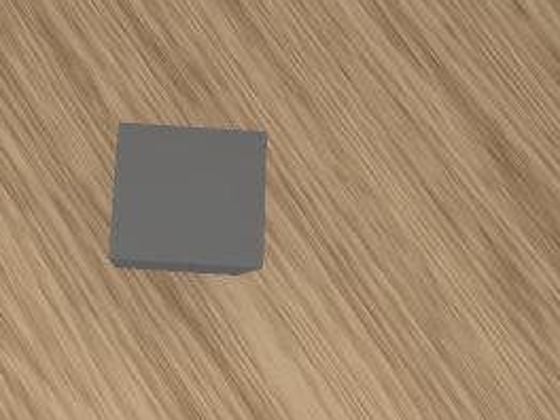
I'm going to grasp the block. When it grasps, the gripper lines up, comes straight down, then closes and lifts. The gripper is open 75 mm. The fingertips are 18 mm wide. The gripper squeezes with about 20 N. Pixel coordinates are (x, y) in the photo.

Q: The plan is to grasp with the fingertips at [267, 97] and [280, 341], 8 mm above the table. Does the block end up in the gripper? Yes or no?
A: No
